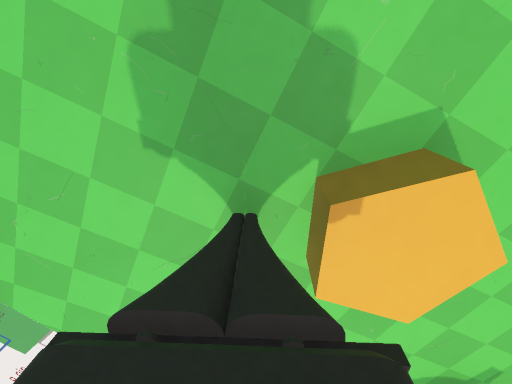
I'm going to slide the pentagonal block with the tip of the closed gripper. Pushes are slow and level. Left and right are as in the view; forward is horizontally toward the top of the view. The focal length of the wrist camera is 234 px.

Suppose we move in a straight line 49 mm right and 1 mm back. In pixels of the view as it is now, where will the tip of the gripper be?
(340, 224)

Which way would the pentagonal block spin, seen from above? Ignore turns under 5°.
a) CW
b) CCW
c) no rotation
c
